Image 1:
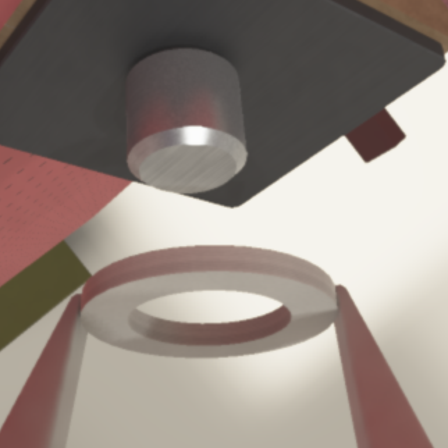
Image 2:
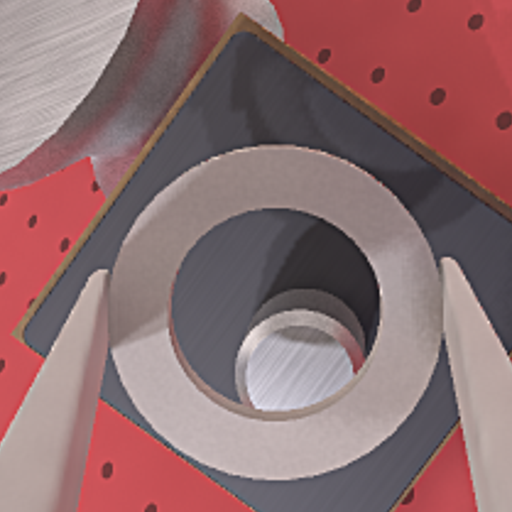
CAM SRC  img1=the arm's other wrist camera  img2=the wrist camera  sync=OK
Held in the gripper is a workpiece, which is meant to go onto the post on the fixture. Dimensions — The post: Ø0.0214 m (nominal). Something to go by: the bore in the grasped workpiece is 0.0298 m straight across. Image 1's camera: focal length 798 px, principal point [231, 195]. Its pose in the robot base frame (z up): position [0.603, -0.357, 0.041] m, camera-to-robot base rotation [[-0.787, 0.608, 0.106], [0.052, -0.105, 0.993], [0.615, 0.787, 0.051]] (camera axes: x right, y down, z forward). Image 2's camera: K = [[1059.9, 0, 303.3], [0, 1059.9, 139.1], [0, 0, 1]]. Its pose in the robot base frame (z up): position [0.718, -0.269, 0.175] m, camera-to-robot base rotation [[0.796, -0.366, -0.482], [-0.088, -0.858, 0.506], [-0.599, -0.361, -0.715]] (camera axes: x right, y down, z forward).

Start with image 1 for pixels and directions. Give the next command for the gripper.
Tilt the workpiece's back end 3° to the right, pivoting on its leading end. Shift the workpiece 15.7 mm toward the viewer. Then push it straight on.
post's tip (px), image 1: [188, 169]
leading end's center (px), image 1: [209, 296]
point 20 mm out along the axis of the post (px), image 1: [195, 273]
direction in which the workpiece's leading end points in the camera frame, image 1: [-0.03, -0.88, 0.47]
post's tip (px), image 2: [299, 378]
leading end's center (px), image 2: [276, 307]
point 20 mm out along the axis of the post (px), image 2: [292, 420]
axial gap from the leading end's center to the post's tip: 18.1 mm
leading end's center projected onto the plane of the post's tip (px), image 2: [284, 282]
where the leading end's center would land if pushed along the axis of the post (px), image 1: [202, 209]

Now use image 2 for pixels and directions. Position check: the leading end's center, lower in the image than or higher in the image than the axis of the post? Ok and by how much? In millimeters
higher, 15.6 mm

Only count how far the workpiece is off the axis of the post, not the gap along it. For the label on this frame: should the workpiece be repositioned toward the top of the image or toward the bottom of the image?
Bottom
